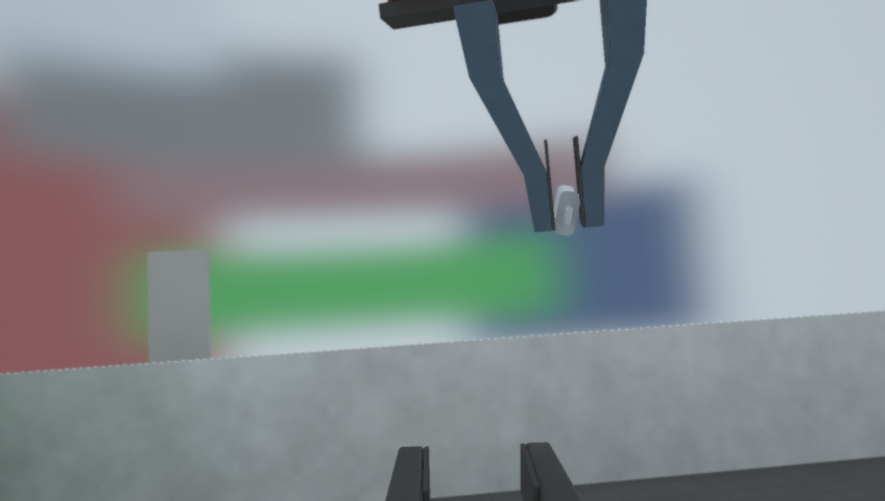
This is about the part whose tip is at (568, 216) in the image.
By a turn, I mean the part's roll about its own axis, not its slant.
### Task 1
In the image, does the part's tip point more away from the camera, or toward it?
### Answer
Toward
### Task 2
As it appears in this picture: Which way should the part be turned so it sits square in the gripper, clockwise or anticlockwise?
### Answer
Anticlockwise
